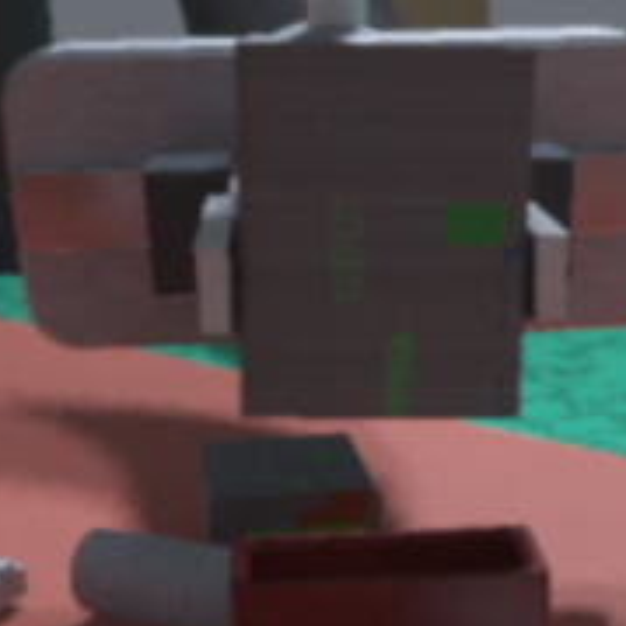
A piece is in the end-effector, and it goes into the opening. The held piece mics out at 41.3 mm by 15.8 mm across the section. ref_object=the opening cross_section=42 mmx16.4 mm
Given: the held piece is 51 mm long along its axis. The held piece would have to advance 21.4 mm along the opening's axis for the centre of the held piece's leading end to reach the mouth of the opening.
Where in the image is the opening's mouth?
(386, 553)
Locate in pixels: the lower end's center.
(378, 409)
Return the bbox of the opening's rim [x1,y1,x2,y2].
[248, 529, 530, 579]
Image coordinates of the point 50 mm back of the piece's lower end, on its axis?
(383, 52)
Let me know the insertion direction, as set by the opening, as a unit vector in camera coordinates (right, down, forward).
[0.02, 0.91, 0.41]
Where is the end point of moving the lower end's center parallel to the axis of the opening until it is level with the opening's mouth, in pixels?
(382, 544)
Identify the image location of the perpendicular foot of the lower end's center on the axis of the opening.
(382, 417)
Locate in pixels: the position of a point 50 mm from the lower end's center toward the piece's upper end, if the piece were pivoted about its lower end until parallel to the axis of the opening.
(368, 52)
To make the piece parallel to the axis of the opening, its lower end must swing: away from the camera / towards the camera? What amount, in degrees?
Away, 5.2 degrees
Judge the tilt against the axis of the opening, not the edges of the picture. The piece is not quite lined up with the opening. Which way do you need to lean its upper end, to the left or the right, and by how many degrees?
To the left, 2.4°
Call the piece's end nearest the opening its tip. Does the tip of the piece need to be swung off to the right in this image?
Yes.
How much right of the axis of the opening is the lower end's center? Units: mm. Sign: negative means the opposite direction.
-0.6
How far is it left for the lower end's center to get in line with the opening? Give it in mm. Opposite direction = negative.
-0.6
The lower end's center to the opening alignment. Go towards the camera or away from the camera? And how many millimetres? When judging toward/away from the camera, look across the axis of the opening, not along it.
Towards, 4.5 mm
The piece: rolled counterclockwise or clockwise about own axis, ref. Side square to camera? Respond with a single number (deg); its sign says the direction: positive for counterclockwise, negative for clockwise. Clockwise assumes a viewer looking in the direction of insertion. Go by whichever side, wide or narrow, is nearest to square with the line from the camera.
3.9
